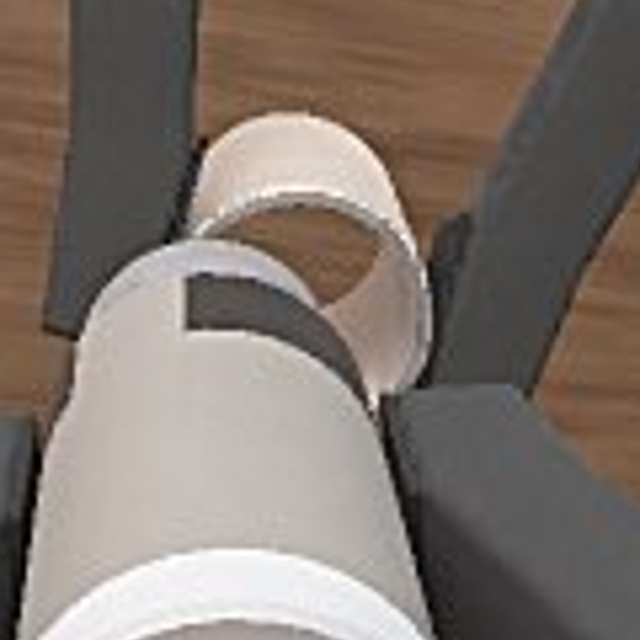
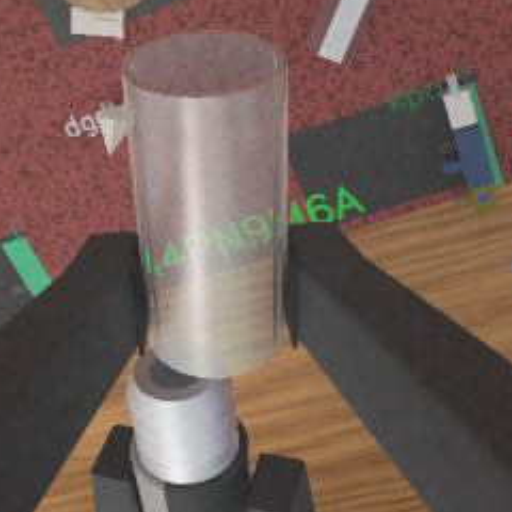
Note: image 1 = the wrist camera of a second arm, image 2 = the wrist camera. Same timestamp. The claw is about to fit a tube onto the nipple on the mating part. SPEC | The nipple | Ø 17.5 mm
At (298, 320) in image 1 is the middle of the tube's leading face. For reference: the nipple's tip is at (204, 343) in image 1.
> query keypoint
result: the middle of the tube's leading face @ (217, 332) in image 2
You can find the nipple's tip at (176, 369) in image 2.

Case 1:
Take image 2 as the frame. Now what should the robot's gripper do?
Tilt the tube's tail end 3° left and 3° closer to the camera, pivoting on its leading end. Move the tube 7.0 mm left and 1.8 mm farther from the camera. Then push it straight on.
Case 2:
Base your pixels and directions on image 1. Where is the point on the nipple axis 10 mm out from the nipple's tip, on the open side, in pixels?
(202, 305)
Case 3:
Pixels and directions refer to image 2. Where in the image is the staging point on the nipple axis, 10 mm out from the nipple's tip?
(168, 322)
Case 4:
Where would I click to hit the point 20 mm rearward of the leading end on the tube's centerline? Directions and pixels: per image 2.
(212, 220)
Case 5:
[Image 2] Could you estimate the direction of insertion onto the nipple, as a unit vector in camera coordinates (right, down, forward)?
[0.11, 0.74, 0.67]
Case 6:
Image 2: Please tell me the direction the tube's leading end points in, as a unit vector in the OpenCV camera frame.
[0.06, 0.77, 0.63]
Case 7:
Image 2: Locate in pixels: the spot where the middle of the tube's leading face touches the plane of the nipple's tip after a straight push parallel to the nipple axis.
(221, 371)
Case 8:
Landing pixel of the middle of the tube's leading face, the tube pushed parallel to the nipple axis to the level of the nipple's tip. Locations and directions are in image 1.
(305, 353)
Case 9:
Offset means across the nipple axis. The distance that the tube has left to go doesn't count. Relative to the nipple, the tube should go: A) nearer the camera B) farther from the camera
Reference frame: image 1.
A
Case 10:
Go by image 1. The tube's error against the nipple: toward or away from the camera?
Away
